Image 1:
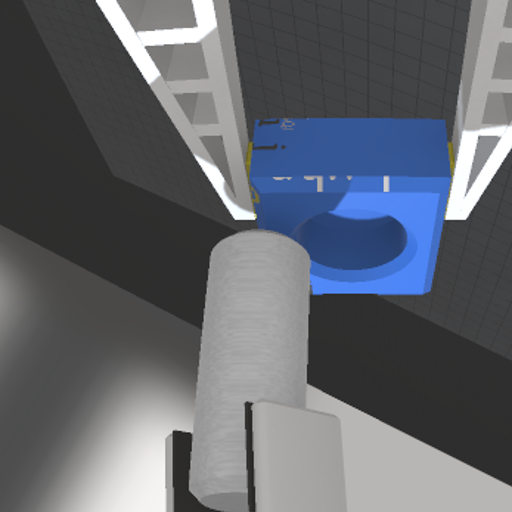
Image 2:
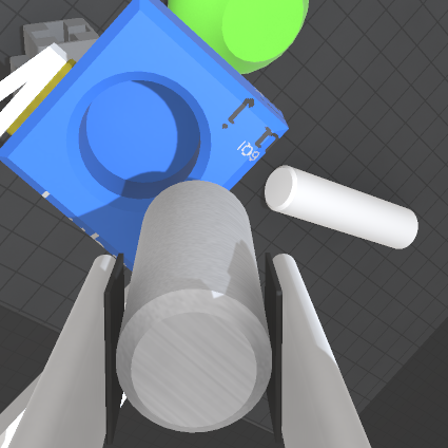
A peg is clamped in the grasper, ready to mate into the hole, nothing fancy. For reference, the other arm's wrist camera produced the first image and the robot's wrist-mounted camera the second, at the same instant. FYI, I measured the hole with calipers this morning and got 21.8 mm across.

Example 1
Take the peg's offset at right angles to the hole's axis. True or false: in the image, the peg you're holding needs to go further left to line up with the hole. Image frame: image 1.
False

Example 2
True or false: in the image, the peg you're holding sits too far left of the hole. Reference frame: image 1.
True

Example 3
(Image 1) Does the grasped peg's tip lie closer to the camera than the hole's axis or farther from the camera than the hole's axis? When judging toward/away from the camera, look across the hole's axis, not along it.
Closer
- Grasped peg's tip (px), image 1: (261, 252)
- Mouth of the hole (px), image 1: (352, 248)
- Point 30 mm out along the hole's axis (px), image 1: (352, 390)
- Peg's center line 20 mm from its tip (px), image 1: (254, 346)
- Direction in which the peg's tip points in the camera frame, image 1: [0.00, -0.91, 0.42]
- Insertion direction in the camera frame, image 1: [0.00, -0.91, 0.42]
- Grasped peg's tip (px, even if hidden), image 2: (196, 228)
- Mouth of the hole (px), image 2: (138, 143)
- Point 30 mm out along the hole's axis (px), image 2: (122, 196)
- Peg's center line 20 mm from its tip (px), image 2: (195, 274)
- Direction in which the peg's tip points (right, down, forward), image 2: [-0.01, -0.21, 0.98]
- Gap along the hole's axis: 3.4 mm
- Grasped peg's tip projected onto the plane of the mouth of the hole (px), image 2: (196, 221)
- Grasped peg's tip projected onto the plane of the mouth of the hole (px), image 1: (262, 237)
